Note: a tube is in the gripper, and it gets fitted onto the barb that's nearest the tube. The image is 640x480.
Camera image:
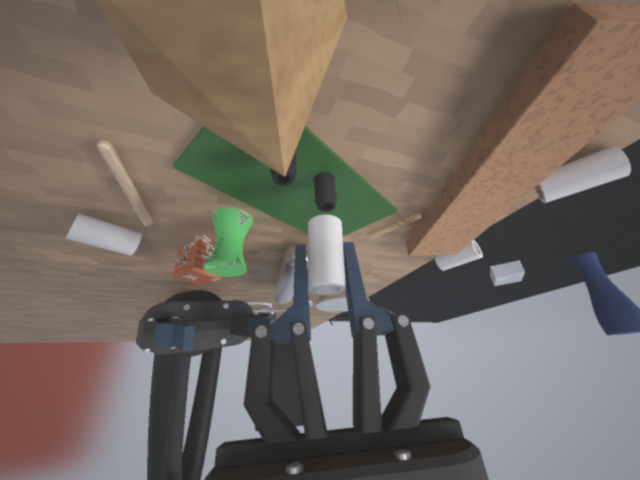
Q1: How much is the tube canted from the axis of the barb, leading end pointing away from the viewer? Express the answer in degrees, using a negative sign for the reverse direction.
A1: 0
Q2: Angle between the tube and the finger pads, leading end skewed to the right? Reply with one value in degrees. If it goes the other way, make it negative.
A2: 4
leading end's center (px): (324, 223)
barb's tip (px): (326, 206)
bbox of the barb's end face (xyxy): [317, 201, 335, 212]
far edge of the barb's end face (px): (326, 212)
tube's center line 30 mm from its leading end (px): (326, 274)
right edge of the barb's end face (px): (335, 206)
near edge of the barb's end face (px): (326, 201)
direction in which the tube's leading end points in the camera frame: [-0.01, -0.87, 0.50]
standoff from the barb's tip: 10 mm
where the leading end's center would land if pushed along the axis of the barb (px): (323, 209)
